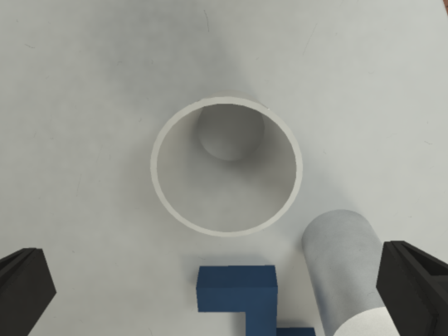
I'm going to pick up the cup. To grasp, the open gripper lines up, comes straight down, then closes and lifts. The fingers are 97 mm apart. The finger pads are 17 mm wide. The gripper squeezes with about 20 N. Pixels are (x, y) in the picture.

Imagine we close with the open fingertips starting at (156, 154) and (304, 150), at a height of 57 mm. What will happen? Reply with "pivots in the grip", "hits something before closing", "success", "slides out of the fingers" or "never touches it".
success
